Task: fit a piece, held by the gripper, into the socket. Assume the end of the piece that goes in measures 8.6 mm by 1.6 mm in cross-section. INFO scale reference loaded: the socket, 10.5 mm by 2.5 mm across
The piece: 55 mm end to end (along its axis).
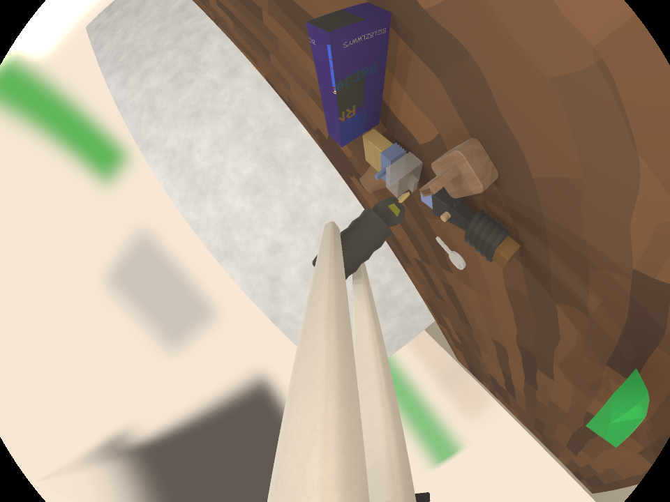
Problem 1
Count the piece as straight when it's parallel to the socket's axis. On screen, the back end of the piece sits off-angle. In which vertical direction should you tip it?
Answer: Up
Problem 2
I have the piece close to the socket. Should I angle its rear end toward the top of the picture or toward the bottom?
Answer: Top
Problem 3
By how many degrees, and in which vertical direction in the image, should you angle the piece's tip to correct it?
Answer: 6° down
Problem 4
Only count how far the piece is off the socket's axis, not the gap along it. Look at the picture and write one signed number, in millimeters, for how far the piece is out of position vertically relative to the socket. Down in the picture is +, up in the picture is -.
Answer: -5 mm
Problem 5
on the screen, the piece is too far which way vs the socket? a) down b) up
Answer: b
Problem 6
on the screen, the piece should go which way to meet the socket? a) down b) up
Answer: a
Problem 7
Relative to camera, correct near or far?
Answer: Far
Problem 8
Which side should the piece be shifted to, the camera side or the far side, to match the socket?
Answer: The far side, 4 mm.
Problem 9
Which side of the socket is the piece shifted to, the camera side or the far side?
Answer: The camera side, 4 mm.
